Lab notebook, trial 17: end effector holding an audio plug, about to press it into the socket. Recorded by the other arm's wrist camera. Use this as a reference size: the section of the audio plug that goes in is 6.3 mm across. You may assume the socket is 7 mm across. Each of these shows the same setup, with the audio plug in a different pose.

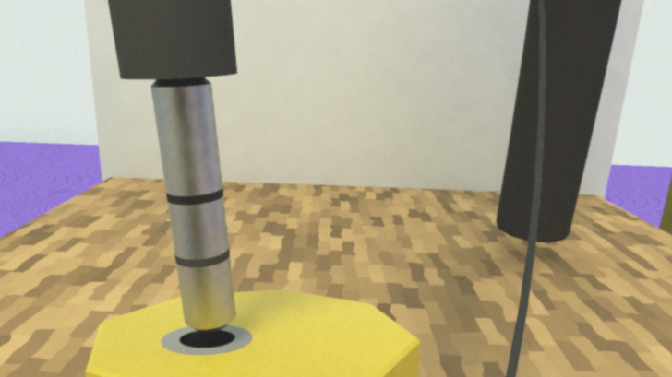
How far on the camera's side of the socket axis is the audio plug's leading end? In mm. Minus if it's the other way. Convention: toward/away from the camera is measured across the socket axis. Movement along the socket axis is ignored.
1.1

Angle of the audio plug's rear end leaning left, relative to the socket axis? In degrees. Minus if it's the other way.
6.0

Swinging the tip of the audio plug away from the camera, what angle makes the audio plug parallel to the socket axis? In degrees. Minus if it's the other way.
-10.0

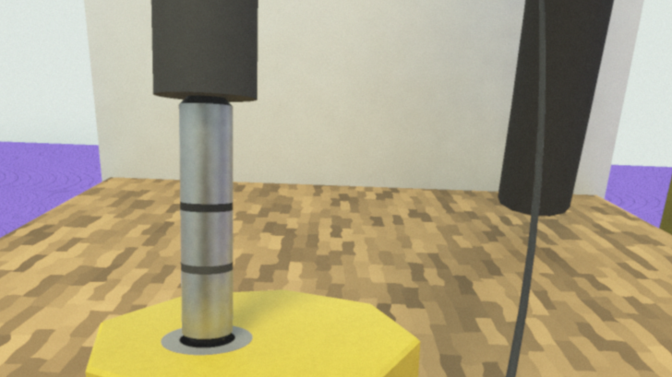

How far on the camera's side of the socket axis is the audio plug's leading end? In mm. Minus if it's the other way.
0.0

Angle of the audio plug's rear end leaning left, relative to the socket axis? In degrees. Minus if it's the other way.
0.0

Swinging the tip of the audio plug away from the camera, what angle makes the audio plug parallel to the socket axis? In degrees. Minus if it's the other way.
0.0

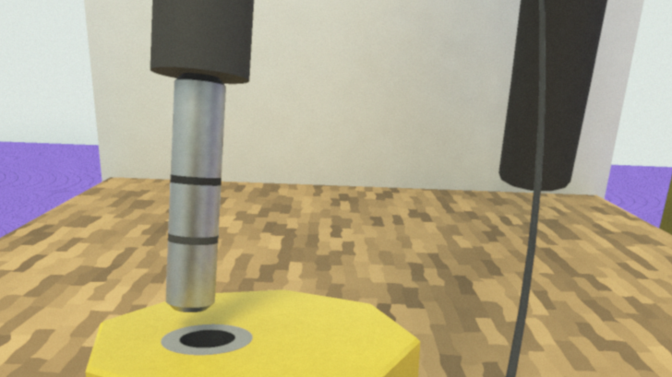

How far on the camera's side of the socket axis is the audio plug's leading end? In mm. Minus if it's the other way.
-3.7

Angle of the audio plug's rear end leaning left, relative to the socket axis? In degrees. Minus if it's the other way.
-3.0

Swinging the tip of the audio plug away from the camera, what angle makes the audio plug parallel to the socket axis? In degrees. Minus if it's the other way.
0.4

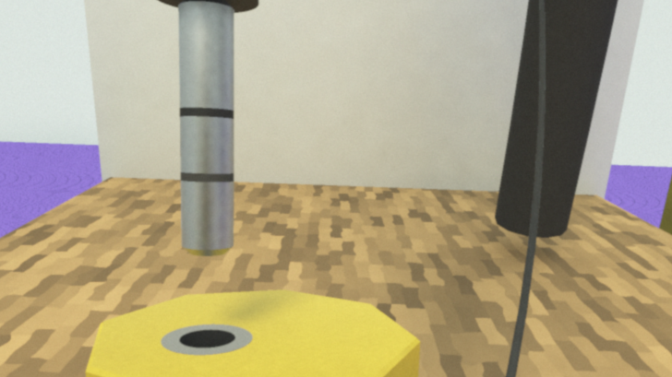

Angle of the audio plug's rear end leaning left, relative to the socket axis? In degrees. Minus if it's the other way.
0.0

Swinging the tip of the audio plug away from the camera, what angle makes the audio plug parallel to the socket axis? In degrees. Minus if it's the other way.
0.0

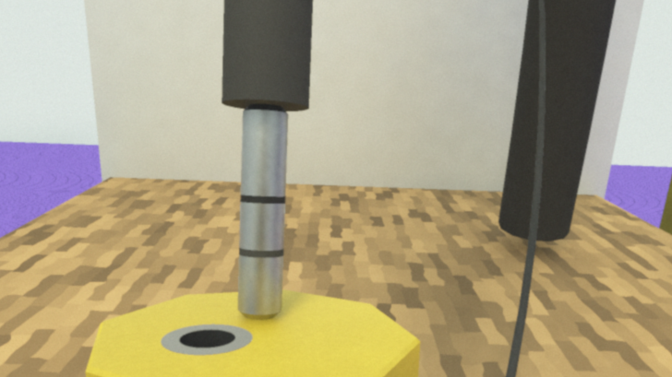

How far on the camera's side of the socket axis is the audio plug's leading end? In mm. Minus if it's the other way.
-8.3

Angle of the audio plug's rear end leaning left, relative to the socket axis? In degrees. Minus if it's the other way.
-1.2

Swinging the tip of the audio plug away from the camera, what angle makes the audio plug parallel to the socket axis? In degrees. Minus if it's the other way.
2.8

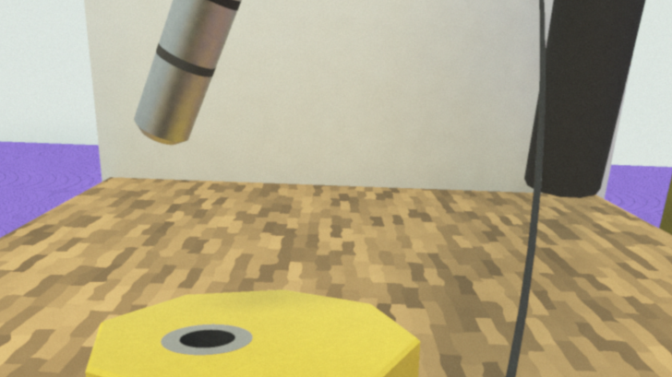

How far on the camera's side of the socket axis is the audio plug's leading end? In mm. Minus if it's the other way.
1.4

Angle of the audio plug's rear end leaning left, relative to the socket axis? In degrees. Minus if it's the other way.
-19.0

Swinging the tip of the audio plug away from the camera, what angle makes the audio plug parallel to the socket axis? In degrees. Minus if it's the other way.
-23.3
